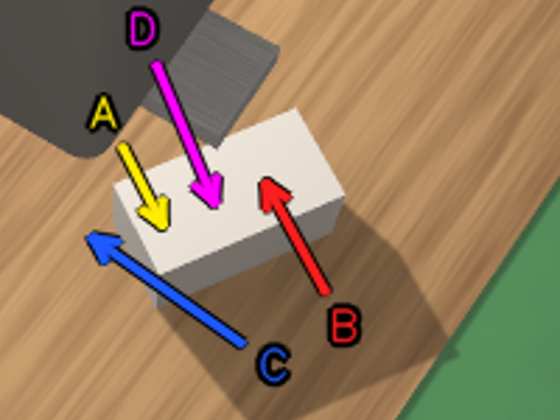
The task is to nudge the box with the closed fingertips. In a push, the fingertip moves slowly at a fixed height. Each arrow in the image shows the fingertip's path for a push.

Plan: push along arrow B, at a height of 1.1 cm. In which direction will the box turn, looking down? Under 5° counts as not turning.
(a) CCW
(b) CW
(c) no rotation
a
